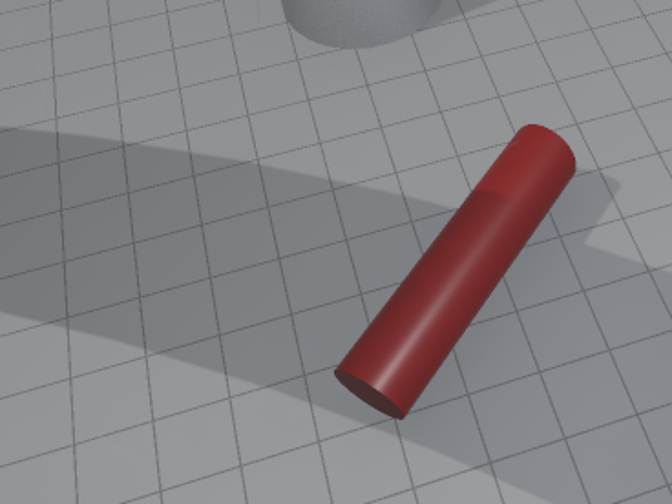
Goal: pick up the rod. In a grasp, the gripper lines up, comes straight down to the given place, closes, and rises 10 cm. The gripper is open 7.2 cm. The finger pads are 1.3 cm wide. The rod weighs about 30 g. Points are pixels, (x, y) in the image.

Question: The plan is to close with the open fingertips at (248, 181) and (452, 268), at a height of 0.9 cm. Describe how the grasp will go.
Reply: A finger hits the rod on the way in.
